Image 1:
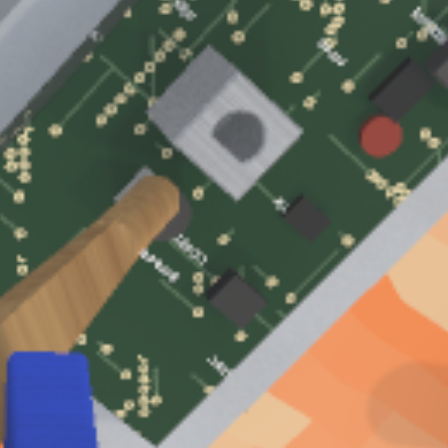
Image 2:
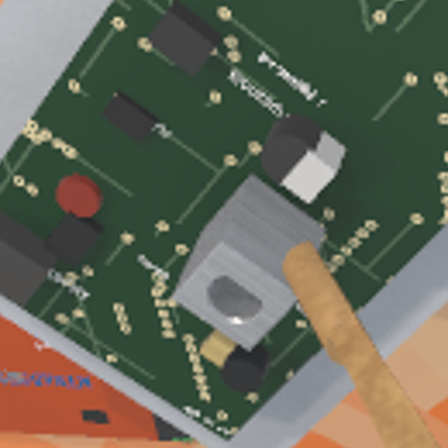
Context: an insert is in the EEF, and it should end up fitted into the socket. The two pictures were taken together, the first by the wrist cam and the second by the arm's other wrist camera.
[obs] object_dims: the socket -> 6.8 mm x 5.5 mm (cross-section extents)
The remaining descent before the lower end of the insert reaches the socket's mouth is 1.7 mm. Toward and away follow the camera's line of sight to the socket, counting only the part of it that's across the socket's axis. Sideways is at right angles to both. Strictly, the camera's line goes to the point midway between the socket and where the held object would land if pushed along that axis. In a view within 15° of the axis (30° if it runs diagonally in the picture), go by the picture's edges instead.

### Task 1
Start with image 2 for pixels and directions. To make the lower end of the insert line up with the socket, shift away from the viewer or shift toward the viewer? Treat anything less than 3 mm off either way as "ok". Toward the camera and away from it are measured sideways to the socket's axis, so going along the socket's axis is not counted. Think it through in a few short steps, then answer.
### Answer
Image 2: leading end at (307, 263), socket at (235, 299)
Image 1: leading end at (156, 198), socket at (238, 137)
Let g be the gap along the axis, d the offset away from image 2's camera, and s the offset to the right in image 2
s ≈ 6.6 mm
In image 2 it looks -7.5 mm out along the axis: 0.63 g + 0.77 d - 0.02 s = -7.5
In image 1 it looks -12.5 mm across the axis (right is positive): 0.94 d - 0.34 s = -12.5
Solving: g = 1.6 mm, d = -10.9 mm
Answer: away
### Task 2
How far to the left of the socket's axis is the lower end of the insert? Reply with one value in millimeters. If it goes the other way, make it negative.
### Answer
-6.6
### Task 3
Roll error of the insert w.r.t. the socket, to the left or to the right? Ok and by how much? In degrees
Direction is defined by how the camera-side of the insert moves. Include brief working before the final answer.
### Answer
Across its leading end, its midline runs from (290, 274) to (324, 252)
Matched to the socket, that would run from (296, 279) to (318, 247)
So it's rolled about 26° to the right
Answer: right, 26°
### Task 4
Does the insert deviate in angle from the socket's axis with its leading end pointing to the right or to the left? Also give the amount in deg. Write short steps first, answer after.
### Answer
Leading end at (307, 263)
30 mm back along its center line: (387, 400)
If it were straight, that would be at (249, 422)
The difference has a component of 119.6 px to the right
At about 9.39 px/mm, that's 119.6 / 9.39 = 12.7 mm
Its rear end leans asin(12.7 / 30) = 25° that way, so its leading end points to the left
Answer: left, 25°
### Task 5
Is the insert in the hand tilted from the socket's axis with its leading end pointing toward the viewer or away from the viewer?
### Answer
away
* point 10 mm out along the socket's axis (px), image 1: (260, 159)
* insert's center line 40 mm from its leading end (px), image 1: (43, 315)
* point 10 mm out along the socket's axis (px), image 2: (215, 347)
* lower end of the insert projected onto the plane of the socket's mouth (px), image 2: (310, 255)
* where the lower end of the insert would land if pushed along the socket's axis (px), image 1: (153, 194)
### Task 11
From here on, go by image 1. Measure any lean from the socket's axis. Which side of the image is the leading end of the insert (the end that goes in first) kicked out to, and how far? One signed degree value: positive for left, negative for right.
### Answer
-29°
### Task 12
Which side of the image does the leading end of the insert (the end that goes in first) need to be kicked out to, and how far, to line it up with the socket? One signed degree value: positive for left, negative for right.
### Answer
29°
